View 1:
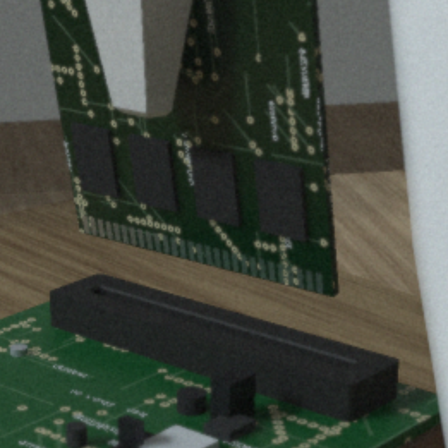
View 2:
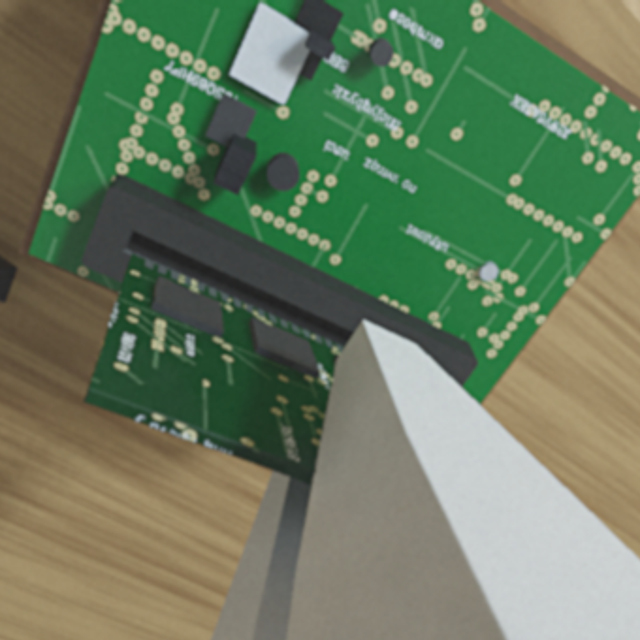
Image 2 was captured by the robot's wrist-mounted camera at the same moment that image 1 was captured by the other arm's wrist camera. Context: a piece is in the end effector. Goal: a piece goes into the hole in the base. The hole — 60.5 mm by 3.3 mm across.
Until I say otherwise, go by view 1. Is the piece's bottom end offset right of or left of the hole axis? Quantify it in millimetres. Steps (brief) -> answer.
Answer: Leading end at (201, 261), hole at (213, 323)
Gap along the axis ≈ 12.8 mm
Pushed straight in, it lands at (201, 328)
Its miss has a component of 12.5 px left
Scale that way ≈ 5.46 px/mm
Offset = 12.5 / 5.46 = 2.3 mm
So: left, 2.3 mm

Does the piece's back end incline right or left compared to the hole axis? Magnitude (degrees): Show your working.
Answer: Leading end at (201, 261)
30 mm back along its center line: (181, 101)
If it were straight, that would be at (202, 93)
The difference has a component of 21.0 px left
At about 5.9 px/mm, that's 21.0 / 5.9 = 3.6 mm
Its back end leans asin(3.6 / 30) = 7° that way, so its leading end points right
So: left, 7°

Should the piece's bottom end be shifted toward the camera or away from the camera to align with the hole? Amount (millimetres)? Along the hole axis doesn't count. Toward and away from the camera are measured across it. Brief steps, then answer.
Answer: View 1: leading end at (201, 261), hole at (213, 323)
View 2: leading end at (306, 335), hole at (293, 316)
Let g be the gap along the axis, d the offset away from view 1's camera, and s the offset to the right in view 1
s ≈ -2.3 mm
In view 1 it looks 11.1 mm out along the axis: 0.94 g + 0.35 d = 11.1
In view 2 it looks 3.1 mm out along the axis: 0.45 g + 0.88 d + 0.14 s = 3.1
Solving: g = 12.8 mm, d = -2.7 mm
So: away, 2.7 mm

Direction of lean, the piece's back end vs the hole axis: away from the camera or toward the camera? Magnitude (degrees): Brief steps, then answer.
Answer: If it were straight, the piece would be seen about 72° from end-on
It's seen about 64° from end-on
Its back end leans 72 - 64 = 8° toward the camera, so its leading end points away from the camera
So: toward, 8°
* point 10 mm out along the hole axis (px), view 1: (214, 271)
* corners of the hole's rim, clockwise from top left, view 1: (88, 290), (100, 286), (354, 361), (343, 366)
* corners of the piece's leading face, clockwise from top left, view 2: (138, 255), (452, 394), (448, 402), (134, 265)
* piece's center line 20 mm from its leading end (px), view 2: (325, 381)
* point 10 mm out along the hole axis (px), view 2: (295, 343)
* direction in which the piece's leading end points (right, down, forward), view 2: [-0.17, -0.45, 0.88]
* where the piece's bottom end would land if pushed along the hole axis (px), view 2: (303, 300)
